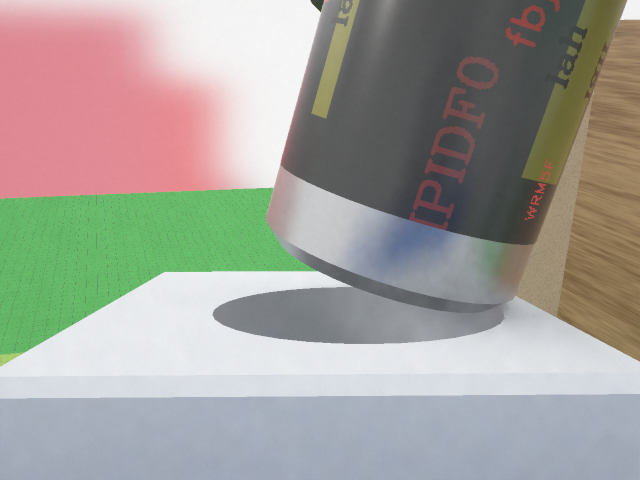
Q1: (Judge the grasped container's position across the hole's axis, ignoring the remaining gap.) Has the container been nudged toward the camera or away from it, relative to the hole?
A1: Away from it
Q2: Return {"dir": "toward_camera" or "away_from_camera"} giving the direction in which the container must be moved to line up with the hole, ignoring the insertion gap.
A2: {"dir": "toward_camera"}
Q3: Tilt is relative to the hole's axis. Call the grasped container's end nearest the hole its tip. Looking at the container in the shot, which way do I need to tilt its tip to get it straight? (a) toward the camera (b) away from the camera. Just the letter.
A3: a
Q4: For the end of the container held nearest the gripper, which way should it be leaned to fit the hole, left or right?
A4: left
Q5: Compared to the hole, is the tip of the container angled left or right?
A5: Left.
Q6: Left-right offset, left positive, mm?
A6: -3 mm
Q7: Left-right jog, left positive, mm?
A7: 3 mm
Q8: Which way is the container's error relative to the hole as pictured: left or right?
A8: Right
